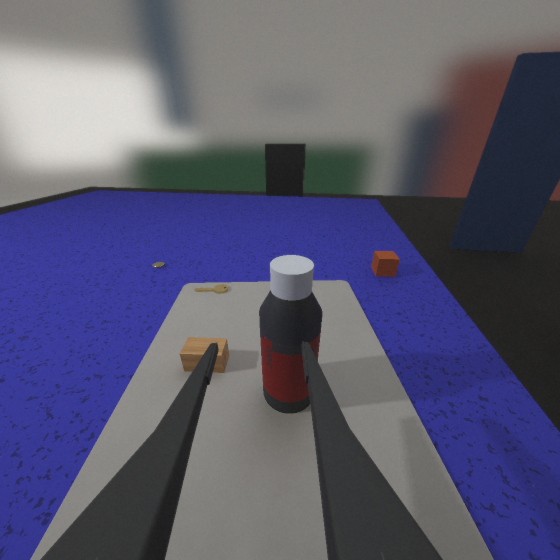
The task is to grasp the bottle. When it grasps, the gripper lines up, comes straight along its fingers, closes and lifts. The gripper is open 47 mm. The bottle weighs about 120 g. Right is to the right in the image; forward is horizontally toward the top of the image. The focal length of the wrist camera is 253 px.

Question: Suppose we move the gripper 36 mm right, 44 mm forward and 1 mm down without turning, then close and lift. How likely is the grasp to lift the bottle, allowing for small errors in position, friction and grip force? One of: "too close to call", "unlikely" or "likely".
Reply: unlikely
